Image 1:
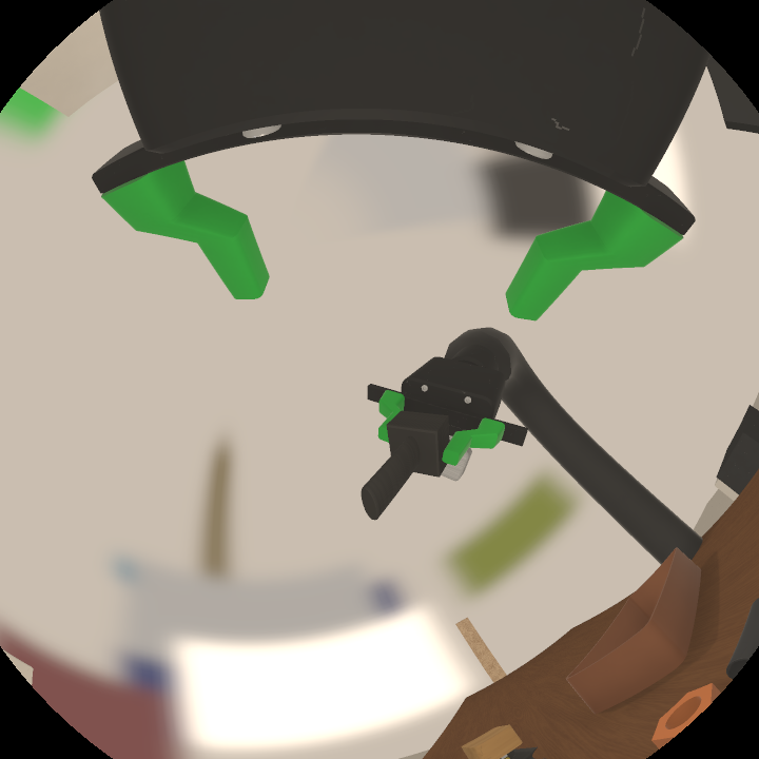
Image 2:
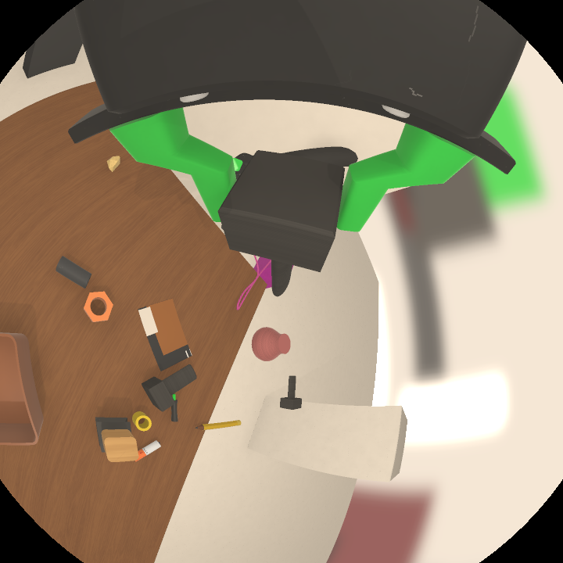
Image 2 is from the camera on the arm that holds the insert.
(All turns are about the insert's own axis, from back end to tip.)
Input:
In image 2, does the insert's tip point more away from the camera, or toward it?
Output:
Away

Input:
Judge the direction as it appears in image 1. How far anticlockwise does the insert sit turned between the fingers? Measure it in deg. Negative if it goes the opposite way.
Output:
12

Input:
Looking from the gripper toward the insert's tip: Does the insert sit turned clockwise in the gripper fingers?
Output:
Yes

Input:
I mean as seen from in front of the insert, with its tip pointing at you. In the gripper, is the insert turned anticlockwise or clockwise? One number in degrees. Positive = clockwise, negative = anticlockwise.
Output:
-12
